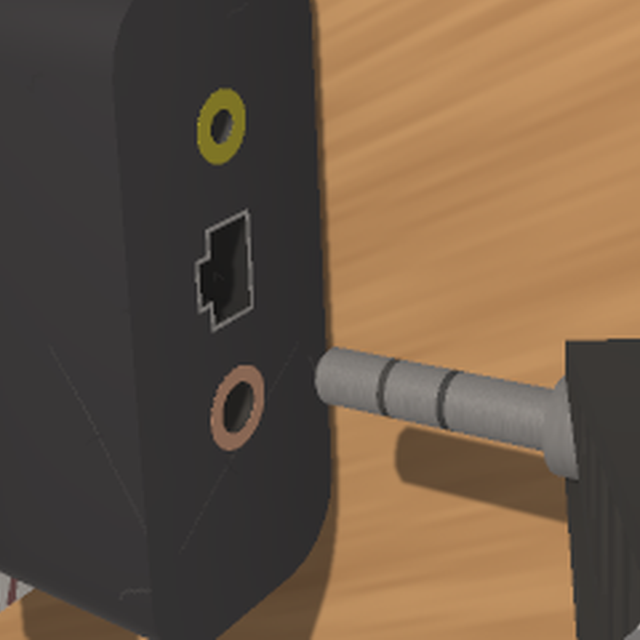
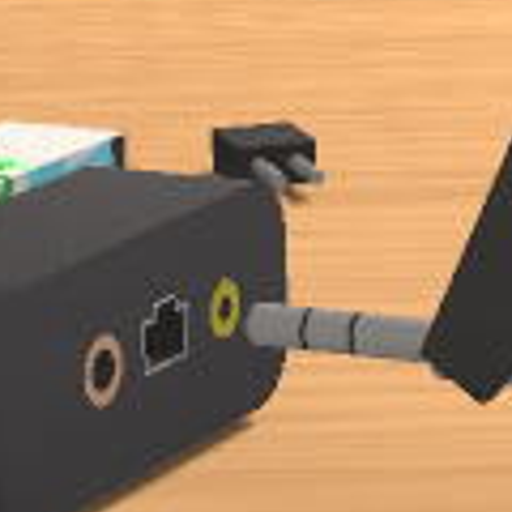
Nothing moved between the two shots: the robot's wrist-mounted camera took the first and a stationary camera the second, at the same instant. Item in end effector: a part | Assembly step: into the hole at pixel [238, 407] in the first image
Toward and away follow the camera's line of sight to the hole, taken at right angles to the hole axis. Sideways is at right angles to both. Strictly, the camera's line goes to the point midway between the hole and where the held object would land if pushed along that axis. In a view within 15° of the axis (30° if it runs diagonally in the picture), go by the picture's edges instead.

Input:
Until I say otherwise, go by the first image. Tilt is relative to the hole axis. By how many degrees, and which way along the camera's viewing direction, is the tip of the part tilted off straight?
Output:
2° away from the camera
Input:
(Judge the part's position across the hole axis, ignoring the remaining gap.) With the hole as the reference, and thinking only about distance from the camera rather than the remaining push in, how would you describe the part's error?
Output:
Closer to the camera than the target
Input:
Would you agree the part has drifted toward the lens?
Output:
Yes
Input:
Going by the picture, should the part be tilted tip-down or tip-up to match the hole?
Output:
tip-up
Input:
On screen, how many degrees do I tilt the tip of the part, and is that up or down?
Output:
3°, up
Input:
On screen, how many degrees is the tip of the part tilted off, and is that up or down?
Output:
3°, down
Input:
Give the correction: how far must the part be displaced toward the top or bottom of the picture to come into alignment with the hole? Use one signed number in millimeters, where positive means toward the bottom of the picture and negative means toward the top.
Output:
+6.7 mm
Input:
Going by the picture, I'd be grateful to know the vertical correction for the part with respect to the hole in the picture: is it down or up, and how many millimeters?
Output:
Down, 6.7 mm
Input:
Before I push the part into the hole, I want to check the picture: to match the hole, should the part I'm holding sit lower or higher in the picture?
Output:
lower
